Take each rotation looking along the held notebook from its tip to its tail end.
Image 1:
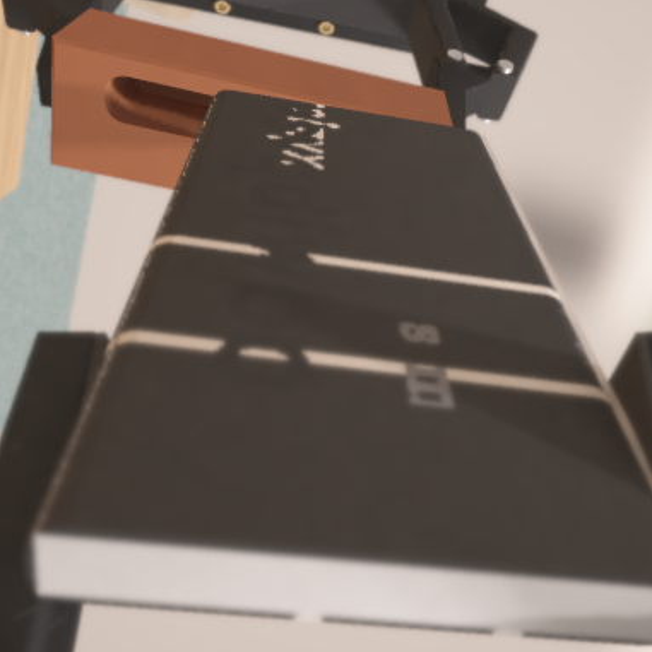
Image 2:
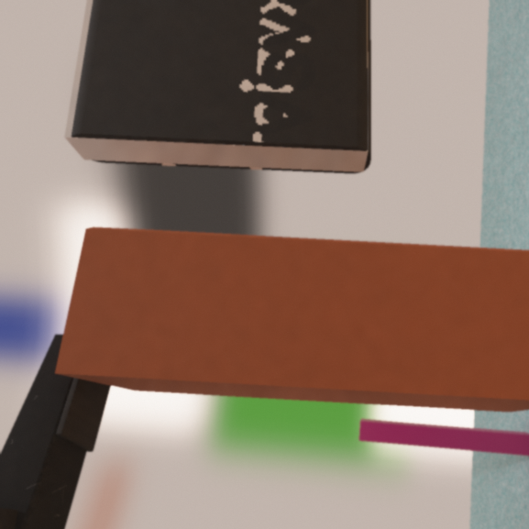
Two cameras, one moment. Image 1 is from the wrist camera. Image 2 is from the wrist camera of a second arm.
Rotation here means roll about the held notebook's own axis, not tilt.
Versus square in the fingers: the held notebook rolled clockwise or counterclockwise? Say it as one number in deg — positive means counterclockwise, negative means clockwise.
10.4
